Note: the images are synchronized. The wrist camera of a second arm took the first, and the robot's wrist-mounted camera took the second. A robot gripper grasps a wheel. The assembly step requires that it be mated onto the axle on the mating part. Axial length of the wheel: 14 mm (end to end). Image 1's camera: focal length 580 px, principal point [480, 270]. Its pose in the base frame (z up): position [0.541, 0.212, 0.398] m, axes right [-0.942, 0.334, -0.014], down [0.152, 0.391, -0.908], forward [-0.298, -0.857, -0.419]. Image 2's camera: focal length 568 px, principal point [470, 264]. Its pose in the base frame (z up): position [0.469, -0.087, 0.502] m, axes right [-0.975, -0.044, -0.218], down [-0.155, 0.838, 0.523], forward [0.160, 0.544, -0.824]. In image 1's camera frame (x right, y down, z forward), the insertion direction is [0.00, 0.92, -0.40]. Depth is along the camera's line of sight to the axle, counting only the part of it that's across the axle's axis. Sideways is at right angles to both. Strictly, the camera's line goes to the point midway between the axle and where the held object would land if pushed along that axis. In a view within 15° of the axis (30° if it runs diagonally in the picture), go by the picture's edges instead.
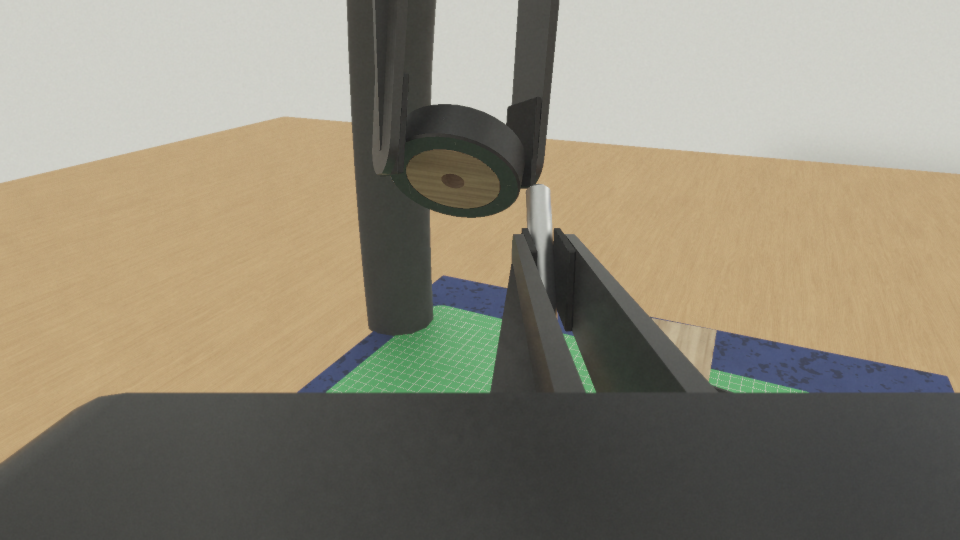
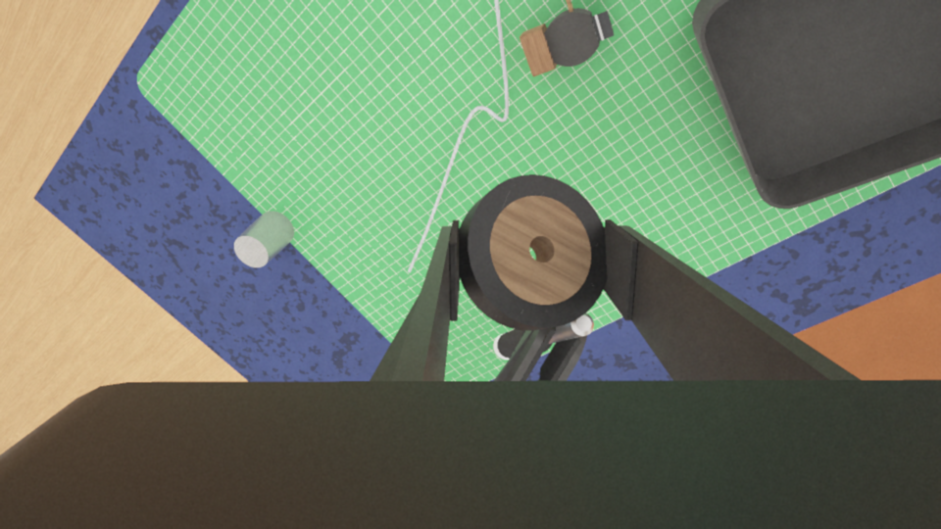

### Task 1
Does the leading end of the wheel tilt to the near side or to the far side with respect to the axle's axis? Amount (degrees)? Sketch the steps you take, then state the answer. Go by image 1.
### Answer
Leading end at [452, 181]
10 mm back along its center line: [458, 159]
If it were straight, that would be at [453, 158]
The difference has a component of 1.1 px to the far side
At about 1.55 px/mm, that's 1.1 / 1.55 = 0.7 mm
Its rear end leans asin(0.7 / 10) = 4° that way, so its leading end points to the near side
Answer: Near side, 4°

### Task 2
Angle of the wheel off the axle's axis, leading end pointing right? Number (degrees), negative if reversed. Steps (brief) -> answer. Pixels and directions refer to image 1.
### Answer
Leading end at [452, 181]
10 mm back along its center line: [458, 159]
If it were straight, that would be at [453, 158]
The difference has a component of 4.7 px right
At about 2.69 px/mm, that's 4.7 / 2.69 = 1.7 mm
Its rear end leans asin(1.7 / 10) = 10° that way, so its leading end points left
Answer: -10

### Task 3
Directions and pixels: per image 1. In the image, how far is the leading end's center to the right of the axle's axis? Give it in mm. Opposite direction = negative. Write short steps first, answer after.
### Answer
Leading end at [452, 181], axle at [537, 188]
Gap along the axis ≈ 9.1 mm
Pushed straight on, it lands at [452, 202]
Its miss has a component of 85.5 px left
Scale that way ≈ 2.86 px/mm
Offset = 85.5 / 2.86 = 29.9 mm
Answer: -29.9

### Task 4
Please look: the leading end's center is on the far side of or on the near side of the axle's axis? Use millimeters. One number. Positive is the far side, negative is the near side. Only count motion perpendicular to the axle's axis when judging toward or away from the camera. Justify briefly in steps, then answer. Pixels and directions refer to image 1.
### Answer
Image 1: leading end at [452, 181], axle at [537, 188]
Image 2: leading end at [524, 257], axle at [583, 323]
Let g be the gap along the axis, d the offset away from image 1's camera, and s the offset to the right in image 1
s ≈ -29.9 mm
In image 1 it looks 4.4 mm out along the axis: 0.85 g - 0.52 d - 0.05 s = 4.4
In image 2 it looks -12.2 mm out along the axis: 0.34 g + 0.63 d + 0.7 s = -12.2
Solving: g = 8.9 mm, d = 9.0 mm
Answer: 9.0

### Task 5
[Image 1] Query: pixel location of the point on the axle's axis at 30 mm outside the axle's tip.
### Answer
[534, 116]

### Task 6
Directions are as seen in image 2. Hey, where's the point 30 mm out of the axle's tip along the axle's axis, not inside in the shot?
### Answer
[616, 313]

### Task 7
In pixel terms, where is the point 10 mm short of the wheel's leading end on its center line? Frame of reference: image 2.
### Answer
[537, 251]

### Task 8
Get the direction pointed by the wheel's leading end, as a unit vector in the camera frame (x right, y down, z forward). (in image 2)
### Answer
[-0.32, 0.18, 0.93]

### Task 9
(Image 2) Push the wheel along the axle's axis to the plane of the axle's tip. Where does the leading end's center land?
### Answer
[518, 262]

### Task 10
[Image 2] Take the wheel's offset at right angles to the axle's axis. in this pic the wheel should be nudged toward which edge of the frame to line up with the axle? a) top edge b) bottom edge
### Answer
b

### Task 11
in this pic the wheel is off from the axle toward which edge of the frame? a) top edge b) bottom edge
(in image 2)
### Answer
a
